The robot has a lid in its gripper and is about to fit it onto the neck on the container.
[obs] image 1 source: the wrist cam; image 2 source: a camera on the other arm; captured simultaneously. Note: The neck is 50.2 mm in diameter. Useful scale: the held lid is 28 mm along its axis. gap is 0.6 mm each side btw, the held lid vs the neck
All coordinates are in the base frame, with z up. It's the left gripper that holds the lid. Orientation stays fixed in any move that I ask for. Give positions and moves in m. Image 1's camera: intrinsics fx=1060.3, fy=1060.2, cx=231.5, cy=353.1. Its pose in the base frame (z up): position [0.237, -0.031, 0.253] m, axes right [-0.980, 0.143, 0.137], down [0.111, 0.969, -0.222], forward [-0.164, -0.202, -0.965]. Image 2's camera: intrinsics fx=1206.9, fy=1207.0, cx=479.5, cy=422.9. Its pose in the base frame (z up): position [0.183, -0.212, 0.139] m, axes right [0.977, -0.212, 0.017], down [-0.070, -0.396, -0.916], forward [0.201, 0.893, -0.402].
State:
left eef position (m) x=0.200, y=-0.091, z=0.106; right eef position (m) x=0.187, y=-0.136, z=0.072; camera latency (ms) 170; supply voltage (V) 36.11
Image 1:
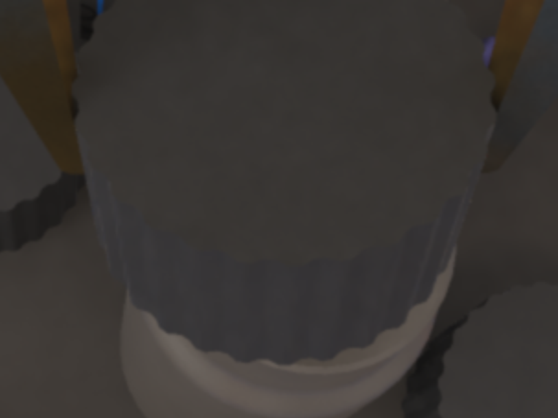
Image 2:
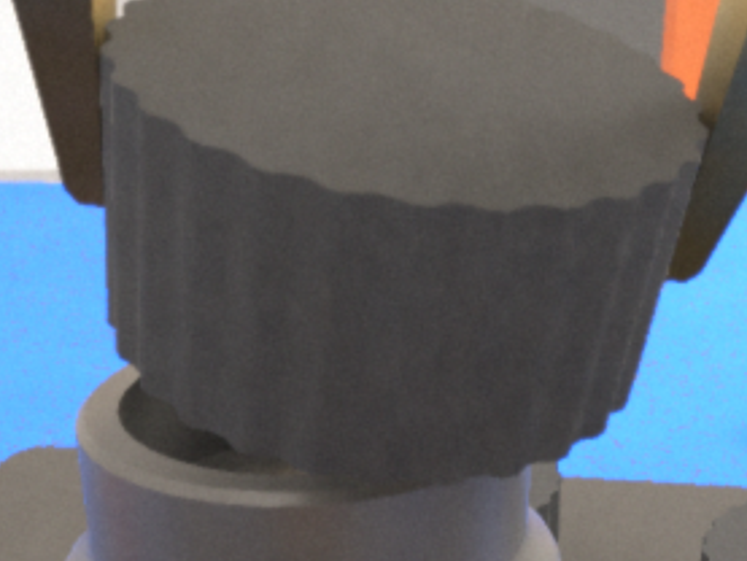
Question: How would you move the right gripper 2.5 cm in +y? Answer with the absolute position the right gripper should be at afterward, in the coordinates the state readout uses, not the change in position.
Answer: x=0.187, y=-0.111, z=0.072
